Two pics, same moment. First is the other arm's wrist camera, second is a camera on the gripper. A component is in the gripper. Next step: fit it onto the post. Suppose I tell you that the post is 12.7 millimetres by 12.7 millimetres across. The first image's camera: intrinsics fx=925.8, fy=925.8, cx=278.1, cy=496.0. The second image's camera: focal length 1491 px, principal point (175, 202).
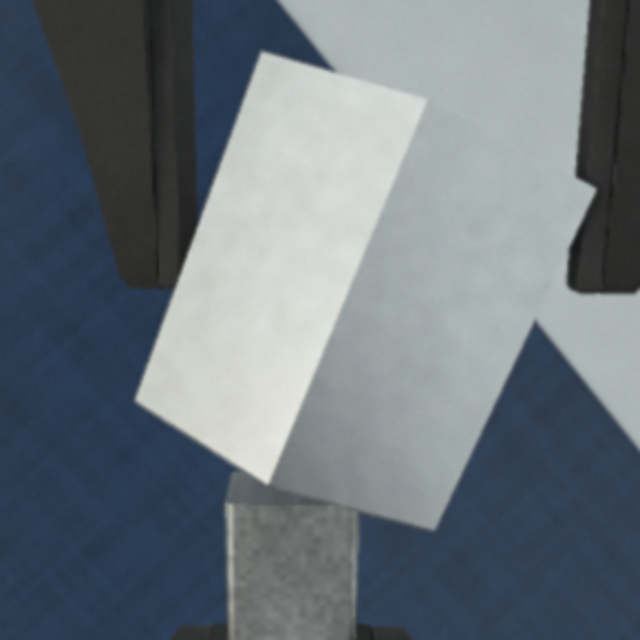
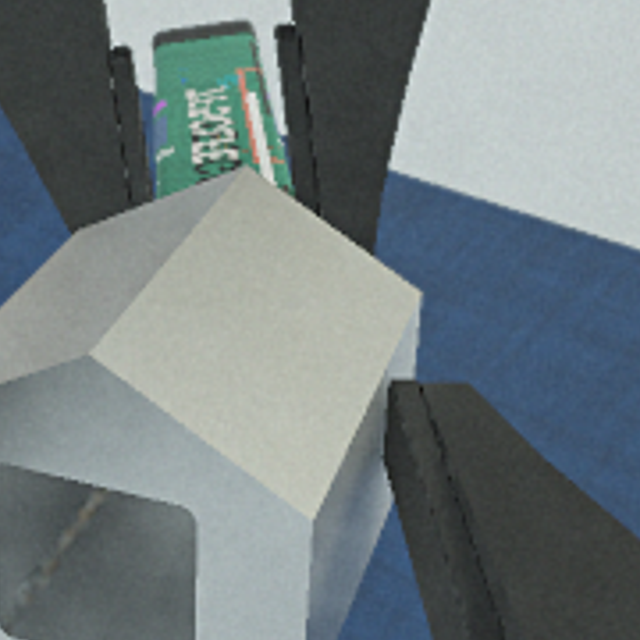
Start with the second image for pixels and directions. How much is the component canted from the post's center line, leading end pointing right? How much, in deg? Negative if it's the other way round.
21.9

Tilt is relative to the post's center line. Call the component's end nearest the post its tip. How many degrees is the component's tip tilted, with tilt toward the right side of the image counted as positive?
21.9°

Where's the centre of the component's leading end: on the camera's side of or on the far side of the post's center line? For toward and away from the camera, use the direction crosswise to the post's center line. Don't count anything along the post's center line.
Camera's side

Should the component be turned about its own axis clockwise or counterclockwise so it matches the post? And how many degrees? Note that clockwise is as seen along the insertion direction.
Counterclockwise, 9.1°

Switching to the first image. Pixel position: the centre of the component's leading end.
(295, 451)

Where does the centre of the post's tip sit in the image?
(291, 487)

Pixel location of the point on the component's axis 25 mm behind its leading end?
(411, 174)

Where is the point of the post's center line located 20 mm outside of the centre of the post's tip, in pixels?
(292, 282)

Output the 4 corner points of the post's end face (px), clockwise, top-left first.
(232, 471), (350, 471), (360, 505), (224, 504)

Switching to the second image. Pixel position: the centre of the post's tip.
(253, 418)

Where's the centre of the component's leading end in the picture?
(241, 348)

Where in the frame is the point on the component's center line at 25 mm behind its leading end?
(112, 543)

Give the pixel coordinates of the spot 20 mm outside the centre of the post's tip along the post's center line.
(273, 567)

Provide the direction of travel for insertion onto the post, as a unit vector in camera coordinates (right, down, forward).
[-0.02, -0.38, 0.93]

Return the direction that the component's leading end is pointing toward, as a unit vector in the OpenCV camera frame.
[0.35, -0.39, 0.85]

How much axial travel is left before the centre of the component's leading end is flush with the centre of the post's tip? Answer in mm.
5.9 mm

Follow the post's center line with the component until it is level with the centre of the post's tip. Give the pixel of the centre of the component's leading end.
(237, 313)

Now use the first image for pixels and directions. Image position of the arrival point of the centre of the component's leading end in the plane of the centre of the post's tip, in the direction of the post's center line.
(294, 515)

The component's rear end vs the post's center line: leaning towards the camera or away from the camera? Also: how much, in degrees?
Towards, 0.2°

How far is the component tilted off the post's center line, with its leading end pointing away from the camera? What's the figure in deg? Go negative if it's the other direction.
0.2

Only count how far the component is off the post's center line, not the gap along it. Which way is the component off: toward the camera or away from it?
Toward the camera, 9.7 mm.
